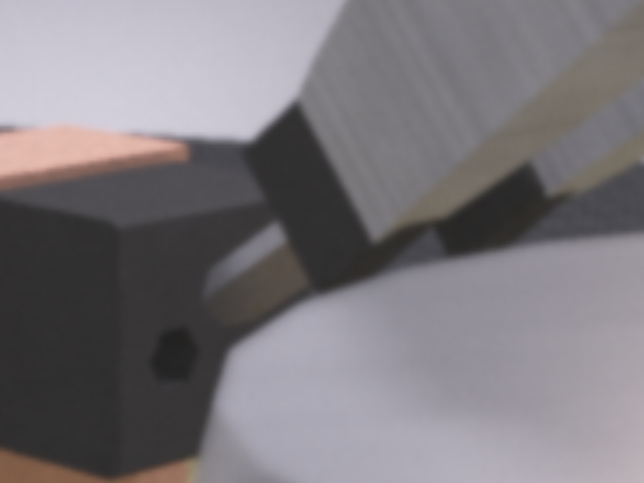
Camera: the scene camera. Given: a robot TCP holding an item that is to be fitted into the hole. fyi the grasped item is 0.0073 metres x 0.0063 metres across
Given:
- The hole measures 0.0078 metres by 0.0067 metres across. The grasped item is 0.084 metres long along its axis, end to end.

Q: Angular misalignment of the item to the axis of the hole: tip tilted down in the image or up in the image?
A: down
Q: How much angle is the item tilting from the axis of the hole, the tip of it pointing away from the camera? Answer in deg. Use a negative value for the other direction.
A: 32
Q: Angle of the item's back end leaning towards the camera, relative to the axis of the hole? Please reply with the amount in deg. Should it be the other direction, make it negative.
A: 32
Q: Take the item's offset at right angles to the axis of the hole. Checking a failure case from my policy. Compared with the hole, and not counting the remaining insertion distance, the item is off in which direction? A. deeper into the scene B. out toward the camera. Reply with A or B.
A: B
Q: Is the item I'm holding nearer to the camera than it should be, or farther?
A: It's nearer than it should be.
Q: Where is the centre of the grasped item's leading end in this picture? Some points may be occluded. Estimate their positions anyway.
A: [230, 296]
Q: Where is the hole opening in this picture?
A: [174, 357]
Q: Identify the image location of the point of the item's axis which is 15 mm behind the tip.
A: [271, 267]
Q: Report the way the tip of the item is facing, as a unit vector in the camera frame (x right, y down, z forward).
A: [-0.33, 0.22, 0.92]
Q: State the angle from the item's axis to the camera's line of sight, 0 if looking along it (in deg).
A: 21
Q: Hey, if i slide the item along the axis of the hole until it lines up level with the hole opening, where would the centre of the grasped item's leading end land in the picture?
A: [176, 284]
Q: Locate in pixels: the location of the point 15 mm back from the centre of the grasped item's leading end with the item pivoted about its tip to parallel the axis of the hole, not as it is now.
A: [328, 317]
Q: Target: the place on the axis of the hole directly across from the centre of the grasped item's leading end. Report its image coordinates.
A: [228, 370]
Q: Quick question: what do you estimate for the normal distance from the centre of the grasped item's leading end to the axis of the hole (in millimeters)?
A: 8.4
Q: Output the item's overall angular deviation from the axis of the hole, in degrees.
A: 35
